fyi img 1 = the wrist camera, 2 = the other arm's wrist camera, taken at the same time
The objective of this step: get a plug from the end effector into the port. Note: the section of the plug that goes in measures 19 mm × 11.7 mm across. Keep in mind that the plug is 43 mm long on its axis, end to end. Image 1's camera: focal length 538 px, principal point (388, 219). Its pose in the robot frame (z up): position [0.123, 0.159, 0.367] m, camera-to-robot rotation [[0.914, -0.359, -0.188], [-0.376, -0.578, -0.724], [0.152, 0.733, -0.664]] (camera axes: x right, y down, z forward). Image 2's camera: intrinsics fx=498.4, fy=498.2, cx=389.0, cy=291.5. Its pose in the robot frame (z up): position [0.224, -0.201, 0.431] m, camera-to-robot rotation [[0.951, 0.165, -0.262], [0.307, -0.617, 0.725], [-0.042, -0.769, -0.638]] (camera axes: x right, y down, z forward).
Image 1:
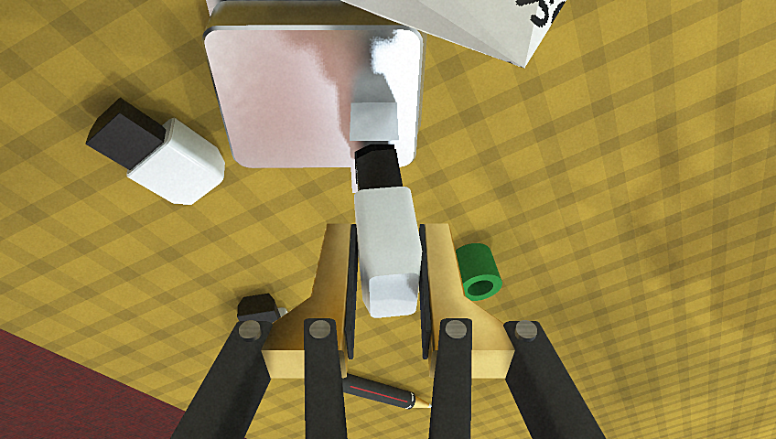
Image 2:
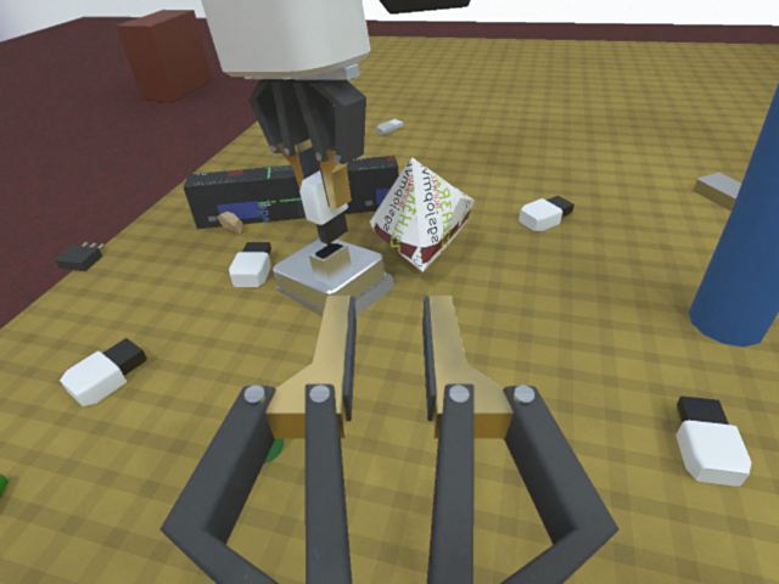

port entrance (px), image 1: (374, 168)
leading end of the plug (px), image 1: (376, 173)
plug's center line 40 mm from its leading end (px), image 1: (392, 285)
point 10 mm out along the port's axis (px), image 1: (374, 190)
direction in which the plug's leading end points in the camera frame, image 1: [-0.11, -0.77, 0.63]
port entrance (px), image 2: (328, 250)
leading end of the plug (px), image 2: (332, 235)
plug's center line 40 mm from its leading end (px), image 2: (320, 181)
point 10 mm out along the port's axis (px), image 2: (325, 237)
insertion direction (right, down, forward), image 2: [0.14, 0.81, 0.56]
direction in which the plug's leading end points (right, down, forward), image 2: [0.10, 0.76, 0.65]
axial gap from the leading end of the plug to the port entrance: 9 mm
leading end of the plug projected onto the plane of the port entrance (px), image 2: (334, 246)
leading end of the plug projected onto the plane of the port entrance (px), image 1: (376, 154)
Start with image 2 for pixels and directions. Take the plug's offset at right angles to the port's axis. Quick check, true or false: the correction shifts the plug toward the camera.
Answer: True
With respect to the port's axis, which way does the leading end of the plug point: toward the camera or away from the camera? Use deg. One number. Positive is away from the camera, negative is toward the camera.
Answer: 6
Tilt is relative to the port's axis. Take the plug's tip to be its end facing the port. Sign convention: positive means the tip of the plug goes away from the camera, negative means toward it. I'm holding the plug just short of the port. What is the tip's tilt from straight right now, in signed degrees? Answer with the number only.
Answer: 6
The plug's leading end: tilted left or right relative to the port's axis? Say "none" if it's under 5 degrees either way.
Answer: none
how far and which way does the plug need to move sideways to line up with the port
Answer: 5 mm left
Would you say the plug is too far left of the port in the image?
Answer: No
